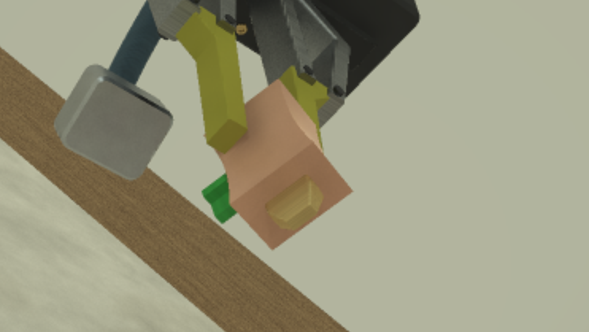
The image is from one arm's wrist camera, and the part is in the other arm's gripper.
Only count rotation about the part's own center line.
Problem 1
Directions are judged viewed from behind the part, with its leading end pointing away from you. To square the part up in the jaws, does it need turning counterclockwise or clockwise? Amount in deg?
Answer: clockwise, 18°
